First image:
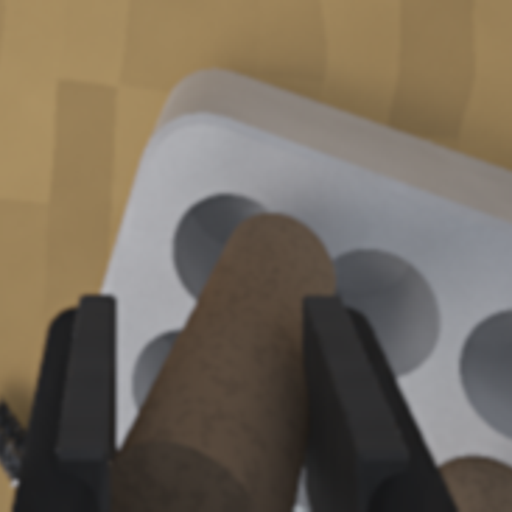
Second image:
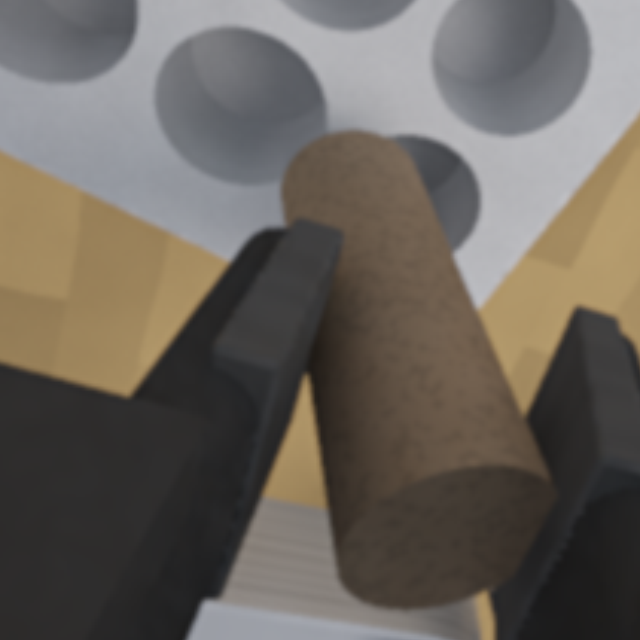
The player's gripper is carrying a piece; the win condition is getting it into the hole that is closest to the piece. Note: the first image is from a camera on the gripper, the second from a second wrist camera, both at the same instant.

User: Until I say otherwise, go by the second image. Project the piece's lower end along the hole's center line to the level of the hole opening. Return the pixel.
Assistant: (351, 186)

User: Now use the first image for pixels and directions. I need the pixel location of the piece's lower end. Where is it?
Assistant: (279, 270)

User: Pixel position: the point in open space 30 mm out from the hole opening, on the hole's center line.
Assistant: (221, 376)

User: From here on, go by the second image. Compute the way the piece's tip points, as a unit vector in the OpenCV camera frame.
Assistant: [-0.30, -0.59, 0.75]

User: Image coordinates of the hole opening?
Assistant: (407, 204)

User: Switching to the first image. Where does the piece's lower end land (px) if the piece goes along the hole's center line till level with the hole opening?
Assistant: (278, 263)

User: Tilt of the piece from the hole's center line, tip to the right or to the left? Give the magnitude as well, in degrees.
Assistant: 11 deg right

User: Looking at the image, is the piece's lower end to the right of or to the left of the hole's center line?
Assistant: Right

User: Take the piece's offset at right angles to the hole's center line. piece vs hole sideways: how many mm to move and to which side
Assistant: 8 mm, left

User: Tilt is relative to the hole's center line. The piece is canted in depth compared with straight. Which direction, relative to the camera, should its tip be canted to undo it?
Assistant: Toward the camera

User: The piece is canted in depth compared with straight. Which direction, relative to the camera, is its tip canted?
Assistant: Away from the camera

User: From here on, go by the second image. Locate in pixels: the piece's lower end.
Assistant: (351, 192)

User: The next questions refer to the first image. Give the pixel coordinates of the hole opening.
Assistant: (231, 255)

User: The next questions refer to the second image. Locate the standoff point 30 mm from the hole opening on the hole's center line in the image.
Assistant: (418, 328)

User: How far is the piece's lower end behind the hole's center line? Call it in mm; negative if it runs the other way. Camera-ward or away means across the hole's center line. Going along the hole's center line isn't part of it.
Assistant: -3

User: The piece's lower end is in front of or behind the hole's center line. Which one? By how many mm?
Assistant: 3 mm in front
